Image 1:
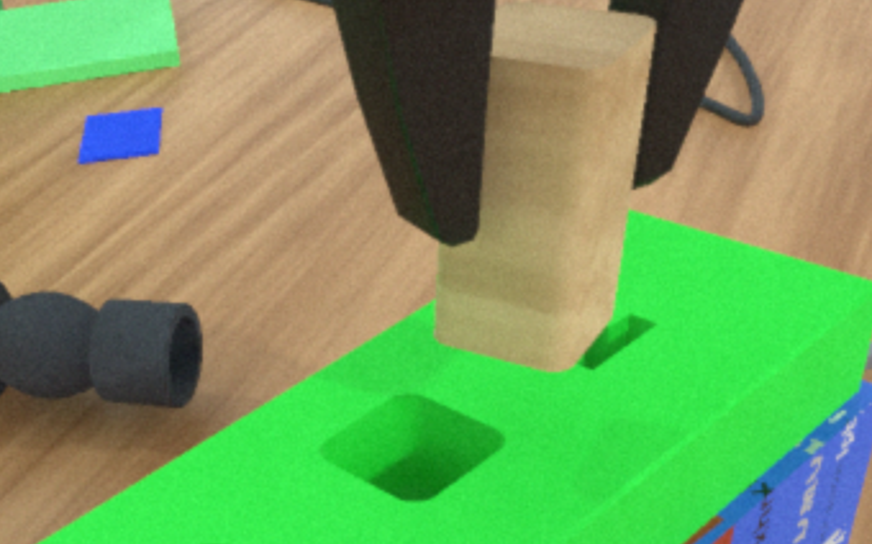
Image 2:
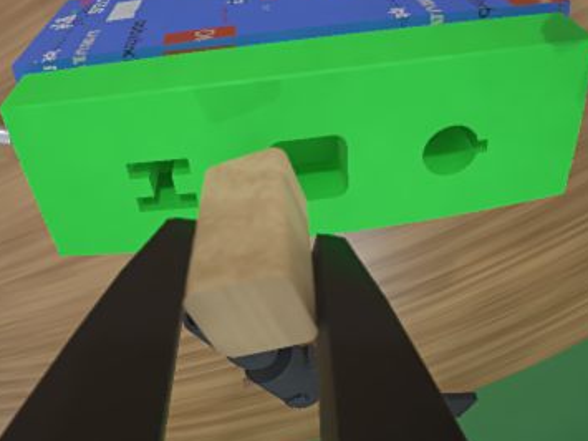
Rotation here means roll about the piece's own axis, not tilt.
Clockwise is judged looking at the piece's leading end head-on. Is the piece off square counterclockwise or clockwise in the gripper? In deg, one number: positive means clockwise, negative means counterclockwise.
29

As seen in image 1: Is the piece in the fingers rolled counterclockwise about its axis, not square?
yes

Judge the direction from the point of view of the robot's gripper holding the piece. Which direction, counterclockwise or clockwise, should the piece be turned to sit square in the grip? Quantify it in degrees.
clockwise, 29°
